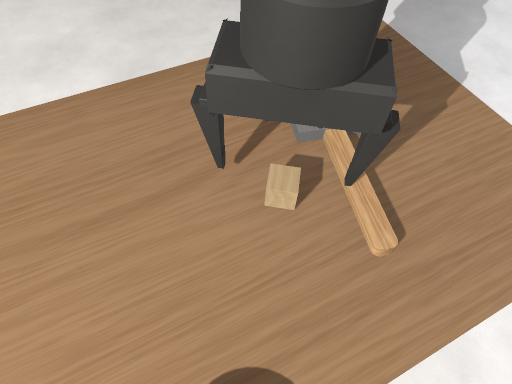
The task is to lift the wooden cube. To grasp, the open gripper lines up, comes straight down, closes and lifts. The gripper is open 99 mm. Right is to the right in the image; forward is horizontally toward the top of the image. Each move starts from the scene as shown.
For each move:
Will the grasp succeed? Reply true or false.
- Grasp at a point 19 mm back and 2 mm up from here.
true
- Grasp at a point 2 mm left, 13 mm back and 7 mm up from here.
true
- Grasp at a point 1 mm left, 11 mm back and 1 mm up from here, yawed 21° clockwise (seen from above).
true
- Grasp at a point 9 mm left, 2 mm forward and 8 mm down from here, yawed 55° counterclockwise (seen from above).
false
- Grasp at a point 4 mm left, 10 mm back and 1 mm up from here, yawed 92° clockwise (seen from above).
true
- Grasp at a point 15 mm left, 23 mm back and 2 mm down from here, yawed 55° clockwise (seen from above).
false
